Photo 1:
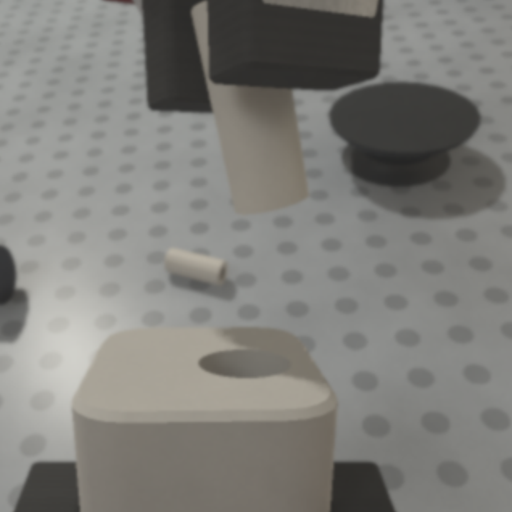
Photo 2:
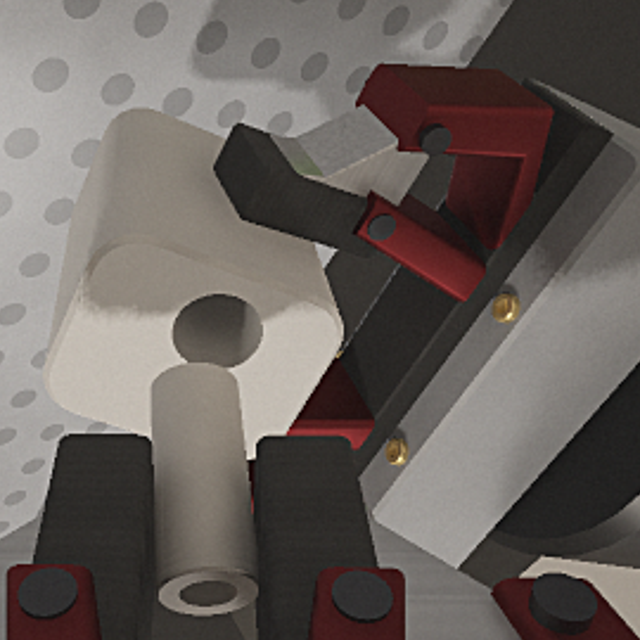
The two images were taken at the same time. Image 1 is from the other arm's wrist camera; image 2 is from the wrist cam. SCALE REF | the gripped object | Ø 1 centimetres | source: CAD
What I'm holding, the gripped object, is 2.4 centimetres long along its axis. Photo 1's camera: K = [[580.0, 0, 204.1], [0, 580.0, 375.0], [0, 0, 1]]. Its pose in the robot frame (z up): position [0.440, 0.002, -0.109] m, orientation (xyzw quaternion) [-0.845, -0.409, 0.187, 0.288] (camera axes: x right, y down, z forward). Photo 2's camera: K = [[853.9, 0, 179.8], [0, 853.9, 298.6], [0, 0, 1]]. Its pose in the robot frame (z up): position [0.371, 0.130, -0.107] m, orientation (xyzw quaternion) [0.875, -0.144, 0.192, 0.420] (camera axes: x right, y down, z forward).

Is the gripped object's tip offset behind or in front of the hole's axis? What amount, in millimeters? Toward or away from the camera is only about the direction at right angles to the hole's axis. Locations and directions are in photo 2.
in front, 6.3 mm

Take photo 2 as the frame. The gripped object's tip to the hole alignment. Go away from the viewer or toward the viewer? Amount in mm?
away, 6.3 mm

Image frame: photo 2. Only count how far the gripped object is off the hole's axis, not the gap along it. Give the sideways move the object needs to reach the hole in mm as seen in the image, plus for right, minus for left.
+3.5 mm

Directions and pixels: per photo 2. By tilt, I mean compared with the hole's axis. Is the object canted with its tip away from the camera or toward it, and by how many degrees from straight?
Tip toward the camera, 15°

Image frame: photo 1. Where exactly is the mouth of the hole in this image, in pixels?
x=244, y=362

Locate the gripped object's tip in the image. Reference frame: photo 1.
x=271, y=202

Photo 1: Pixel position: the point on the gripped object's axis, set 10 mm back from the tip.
x=256, y=123

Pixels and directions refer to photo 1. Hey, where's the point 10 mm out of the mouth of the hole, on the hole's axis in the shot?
x=245, y=289

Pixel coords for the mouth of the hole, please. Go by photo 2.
x=217, y=333

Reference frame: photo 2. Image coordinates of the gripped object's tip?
x=194, y=390

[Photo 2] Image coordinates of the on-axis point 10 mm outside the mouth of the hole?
x=222, y=376

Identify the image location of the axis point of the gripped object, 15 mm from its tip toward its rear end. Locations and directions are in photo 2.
x=202, y=508

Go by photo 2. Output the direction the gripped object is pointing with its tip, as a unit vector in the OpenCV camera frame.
[-0.04, -0.73, 0.69]

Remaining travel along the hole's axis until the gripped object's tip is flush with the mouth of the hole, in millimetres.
20.5 mm

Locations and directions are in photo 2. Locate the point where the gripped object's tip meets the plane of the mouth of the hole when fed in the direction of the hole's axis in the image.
x=187, y=296

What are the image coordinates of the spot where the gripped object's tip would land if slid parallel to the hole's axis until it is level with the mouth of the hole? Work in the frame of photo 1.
x=266, y=349
